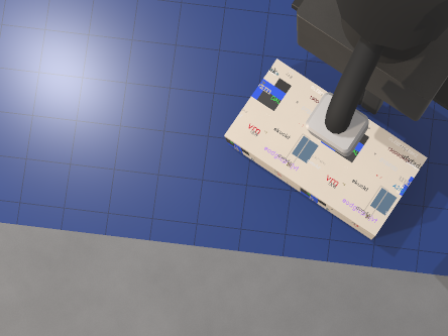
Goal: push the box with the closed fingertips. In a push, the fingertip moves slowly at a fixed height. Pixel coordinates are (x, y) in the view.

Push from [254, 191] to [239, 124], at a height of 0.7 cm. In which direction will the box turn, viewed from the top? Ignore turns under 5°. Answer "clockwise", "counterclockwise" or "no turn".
clockwise
